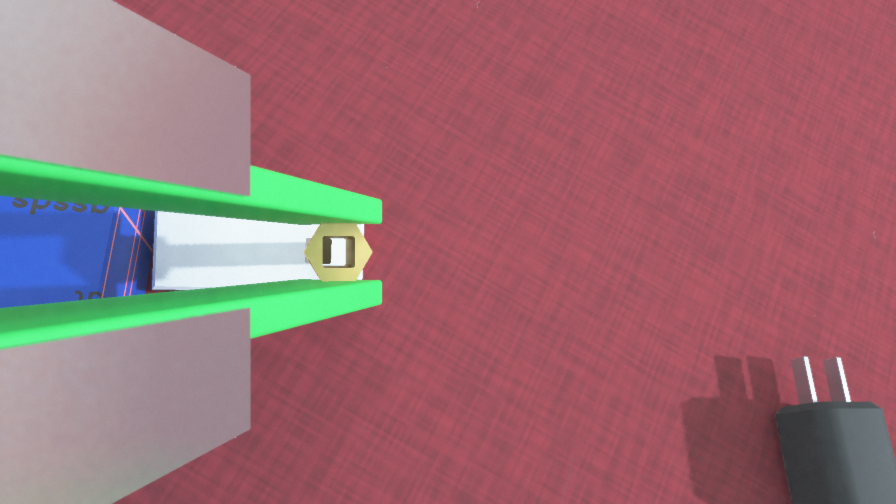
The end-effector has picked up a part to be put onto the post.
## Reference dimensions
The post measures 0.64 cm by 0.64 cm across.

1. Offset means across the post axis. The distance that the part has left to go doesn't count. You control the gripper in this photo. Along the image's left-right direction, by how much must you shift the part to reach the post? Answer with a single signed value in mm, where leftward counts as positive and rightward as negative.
+3.3 mm
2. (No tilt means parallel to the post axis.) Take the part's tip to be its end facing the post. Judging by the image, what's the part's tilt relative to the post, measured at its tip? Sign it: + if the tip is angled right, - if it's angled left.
-3°
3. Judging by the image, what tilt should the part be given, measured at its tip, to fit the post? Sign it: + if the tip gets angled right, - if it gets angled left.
3°
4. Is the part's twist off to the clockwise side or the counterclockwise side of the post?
counterclockwise
